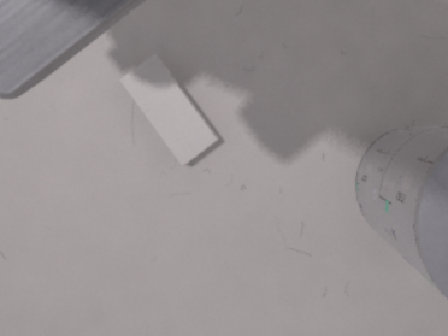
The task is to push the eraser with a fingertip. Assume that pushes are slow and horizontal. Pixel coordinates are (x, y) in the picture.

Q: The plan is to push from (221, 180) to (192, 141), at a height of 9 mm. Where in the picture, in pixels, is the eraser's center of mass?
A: (170, 109)

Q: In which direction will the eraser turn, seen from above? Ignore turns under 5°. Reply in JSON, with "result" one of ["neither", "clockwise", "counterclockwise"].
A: {"result": "neither"}
